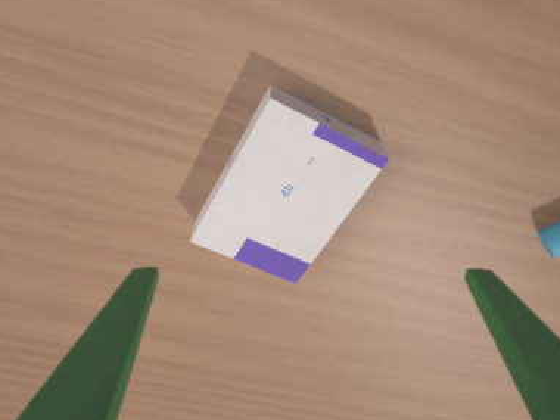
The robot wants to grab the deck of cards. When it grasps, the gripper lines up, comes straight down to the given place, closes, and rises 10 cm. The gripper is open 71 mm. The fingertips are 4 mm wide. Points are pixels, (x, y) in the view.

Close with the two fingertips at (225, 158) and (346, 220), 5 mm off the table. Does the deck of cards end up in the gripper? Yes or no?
Yes
